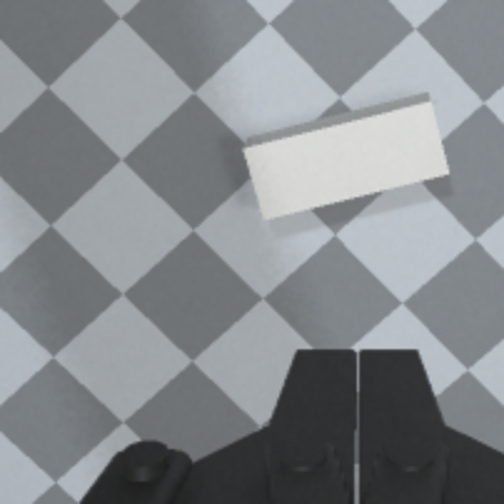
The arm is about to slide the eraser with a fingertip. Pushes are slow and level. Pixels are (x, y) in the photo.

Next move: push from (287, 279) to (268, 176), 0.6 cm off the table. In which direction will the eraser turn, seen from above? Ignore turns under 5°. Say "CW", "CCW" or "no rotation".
CW

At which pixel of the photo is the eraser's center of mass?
(346, 155)

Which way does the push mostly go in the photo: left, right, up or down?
up
